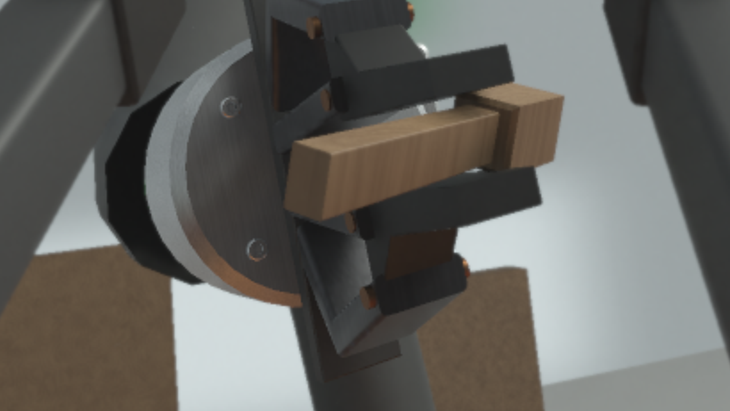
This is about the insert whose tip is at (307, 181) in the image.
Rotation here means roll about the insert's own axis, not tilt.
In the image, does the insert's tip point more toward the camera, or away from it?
Toward
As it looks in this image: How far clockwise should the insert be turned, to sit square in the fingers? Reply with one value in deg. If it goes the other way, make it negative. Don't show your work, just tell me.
-24
